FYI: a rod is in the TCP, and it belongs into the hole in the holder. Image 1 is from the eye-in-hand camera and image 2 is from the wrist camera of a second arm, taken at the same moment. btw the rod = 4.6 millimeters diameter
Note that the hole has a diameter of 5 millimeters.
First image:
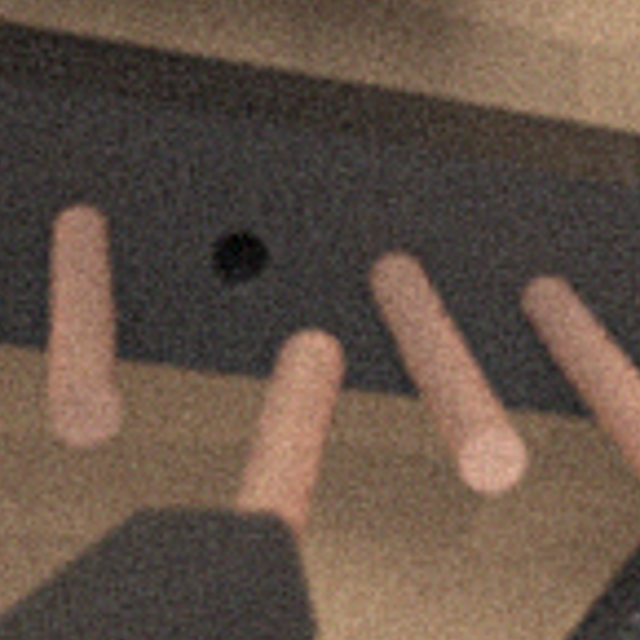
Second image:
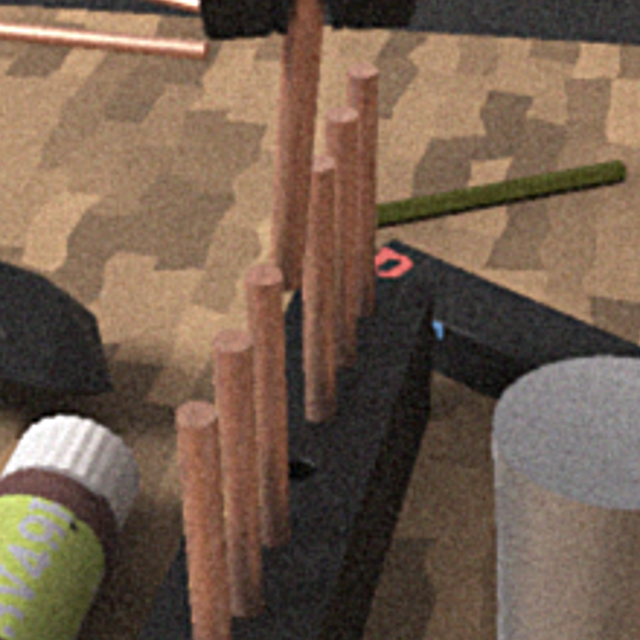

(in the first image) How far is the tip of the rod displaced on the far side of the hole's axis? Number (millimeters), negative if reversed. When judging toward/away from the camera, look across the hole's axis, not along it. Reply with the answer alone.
0

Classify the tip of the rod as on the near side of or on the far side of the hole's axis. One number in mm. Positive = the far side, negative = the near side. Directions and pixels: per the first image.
0

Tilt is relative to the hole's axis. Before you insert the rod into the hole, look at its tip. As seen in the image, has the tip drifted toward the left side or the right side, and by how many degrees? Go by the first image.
The right side, 15 degrees

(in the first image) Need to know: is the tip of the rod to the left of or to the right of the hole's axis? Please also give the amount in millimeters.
Right, 3 mm

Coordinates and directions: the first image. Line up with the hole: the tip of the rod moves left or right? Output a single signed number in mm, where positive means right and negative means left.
-3

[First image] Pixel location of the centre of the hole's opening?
(240, 260)

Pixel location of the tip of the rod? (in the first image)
(311, 362)

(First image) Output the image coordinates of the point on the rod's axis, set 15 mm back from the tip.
(286, 458)

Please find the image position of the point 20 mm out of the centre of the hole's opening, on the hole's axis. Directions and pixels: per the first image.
(261, 334)

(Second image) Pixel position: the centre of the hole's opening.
(298, 470)

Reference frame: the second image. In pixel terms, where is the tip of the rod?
(285, 279)

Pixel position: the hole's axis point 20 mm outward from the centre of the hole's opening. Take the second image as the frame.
(295, 354)

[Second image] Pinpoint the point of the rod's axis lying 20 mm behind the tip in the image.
(293, 166)

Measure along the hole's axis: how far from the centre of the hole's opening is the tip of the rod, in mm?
30 mm

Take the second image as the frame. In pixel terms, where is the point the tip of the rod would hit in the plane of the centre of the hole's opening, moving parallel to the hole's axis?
(290, 457)

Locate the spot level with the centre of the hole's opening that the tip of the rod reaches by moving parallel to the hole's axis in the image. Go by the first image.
(271, 244)

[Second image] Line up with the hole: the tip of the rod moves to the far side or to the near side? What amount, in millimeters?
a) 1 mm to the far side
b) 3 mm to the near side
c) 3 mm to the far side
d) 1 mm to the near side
b

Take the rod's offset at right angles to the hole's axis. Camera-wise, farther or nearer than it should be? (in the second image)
Farther
